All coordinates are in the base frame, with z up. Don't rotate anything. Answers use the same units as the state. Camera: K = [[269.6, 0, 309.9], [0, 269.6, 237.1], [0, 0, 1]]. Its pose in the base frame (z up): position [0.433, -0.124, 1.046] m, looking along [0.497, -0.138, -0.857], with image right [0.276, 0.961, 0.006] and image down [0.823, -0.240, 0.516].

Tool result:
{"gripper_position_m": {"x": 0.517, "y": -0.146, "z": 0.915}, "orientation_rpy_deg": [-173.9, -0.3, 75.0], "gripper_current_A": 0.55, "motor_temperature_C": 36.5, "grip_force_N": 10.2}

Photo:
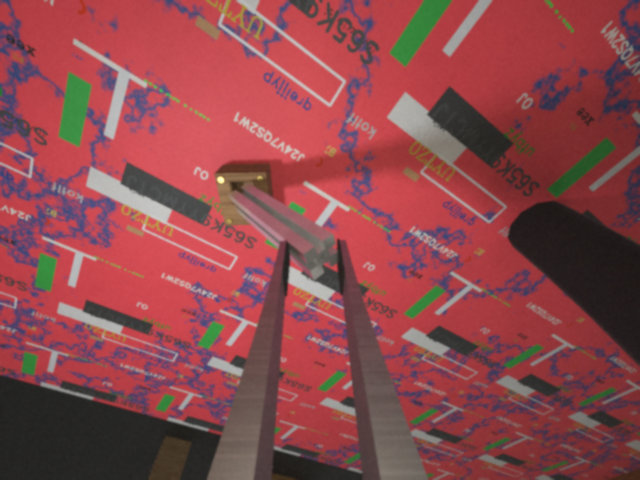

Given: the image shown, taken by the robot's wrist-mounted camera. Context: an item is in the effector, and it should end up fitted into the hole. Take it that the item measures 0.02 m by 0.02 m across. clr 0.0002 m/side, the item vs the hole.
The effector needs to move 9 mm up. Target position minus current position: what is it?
{"x": 0.000, "y": 0.000, "z": 0.009}
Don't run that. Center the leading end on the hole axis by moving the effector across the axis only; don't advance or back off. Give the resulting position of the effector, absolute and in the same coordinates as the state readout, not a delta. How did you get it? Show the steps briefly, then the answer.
Now at {"x": 0.517, "y": -0.146, "z": 0.915}
Move by {"x": -0.001, "y": -0.002, "z": 0.000}
x: 0.517 - 0.001 = 0.516
y: -0.146 - 0.002 = -0.148
z: 0.915 + 0.000 = 0.915
=> {"x": 0.516, "y": -0.148, "z": 0.915}
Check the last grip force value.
10.2 N
